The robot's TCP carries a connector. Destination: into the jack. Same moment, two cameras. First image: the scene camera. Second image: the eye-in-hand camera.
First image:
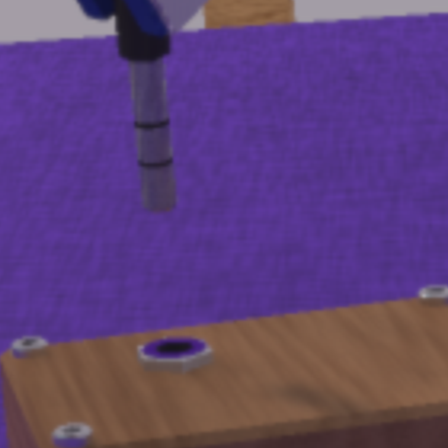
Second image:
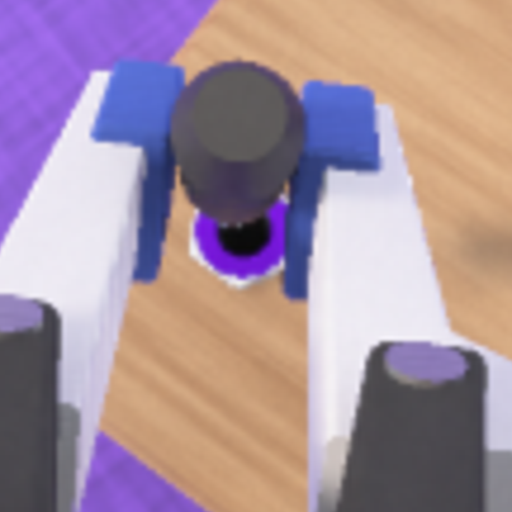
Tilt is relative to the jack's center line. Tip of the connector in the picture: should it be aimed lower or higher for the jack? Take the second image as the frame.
lower
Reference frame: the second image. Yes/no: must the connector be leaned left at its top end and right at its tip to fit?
yes
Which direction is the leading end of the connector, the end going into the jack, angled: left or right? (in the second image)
left
